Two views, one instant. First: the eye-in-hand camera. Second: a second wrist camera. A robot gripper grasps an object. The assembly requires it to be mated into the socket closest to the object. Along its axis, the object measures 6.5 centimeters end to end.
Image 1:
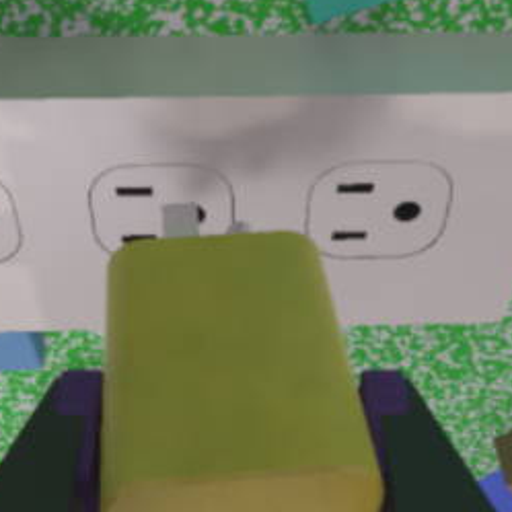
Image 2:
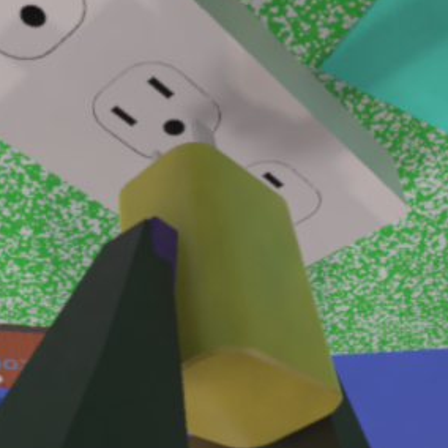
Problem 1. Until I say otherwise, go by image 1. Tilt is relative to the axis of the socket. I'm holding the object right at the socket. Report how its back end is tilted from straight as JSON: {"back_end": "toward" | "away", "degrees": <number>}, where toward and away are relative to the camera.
{"back_end": "toward", "degrees": 5}
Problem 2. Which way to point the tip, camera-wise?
Toward the camera.
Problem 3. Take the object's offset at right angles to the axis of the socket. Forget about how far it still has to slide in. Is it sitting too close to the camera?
Yes
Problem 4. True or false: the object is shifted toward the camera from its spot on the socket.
True
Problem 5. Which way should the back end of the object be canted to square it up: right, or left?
It should be canted left.
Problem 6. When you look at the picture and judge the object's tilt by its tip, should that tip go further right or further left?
The tip should go further right.
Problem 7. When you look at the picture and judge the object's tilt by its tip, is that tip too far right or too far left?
The tip is too far left.
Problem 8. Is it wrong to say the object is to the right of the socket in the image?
No
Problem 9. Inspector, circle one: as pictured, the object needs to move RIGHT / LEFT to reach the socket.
Left
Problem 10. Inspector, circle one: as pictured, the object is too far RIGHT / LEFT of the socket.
Right
